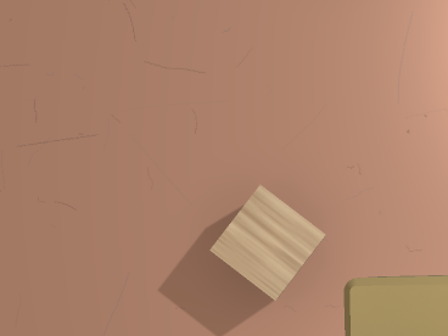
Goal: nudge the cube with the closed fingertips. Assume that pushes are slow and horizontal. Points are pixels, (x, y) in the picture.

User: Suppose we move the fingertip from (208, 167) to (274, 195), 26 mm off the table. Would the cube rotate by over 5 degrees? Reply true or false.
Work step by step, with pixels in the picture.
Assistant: In the picture, it goes mostly right.
The center of mass is at (269, 243).
The push's line passes above the center of mass.
Pushing right, above the center of mass, turns it clockwise.
Answer: true
